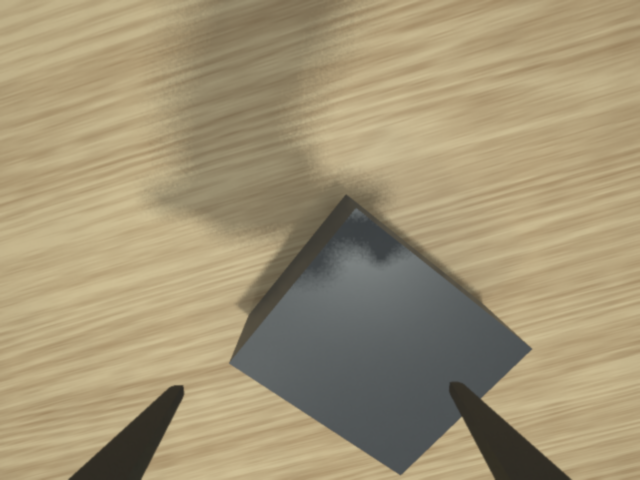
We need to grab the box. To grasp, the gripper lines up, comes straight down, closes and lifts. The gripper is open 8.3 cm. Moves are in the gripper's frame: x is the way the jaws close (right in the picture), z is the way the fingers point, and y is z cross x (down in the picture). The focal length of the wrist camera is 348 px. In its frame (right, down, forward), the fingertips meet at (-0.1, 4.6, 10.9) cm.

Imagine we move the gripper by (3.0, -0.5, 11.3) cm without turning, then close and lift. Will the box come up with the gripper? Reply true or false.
false

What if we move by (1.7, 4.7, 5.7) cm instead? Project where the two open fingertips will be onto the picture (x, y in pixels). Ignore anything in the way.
(268, 393) and (432, 391)

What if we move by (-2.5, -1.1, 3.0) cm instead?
(145, 314) and (360, 312)

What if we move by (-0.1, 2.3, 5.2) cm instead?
(226, 359) and (401, 357)
